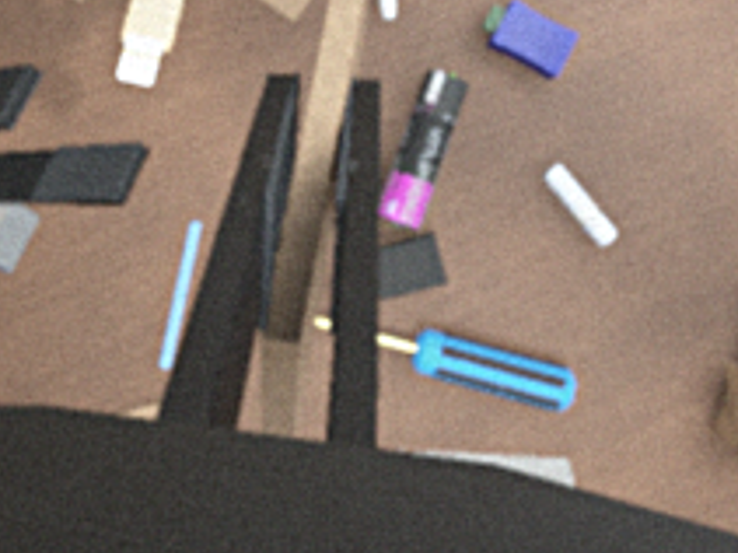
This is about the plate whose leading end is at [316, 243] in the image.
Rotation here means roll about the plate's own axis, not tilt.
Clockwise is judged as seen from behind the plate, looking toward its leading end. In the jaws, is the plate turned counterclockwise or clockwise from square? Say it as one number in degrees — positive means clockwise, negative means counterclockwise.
5.3
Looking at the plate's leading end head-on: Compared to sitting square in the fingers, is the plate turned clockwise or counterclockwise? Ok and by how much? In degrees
Counterclockwise, 5.3 deg
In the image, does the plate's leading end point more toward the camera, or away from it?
Away
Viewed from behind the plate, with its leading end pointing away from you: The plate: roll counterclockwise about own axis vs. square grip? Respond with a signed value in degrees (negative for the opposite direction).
-5.3
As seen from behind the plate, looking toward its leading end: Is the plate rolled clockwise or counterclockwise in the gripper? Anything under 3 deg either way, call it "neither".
Clockwise
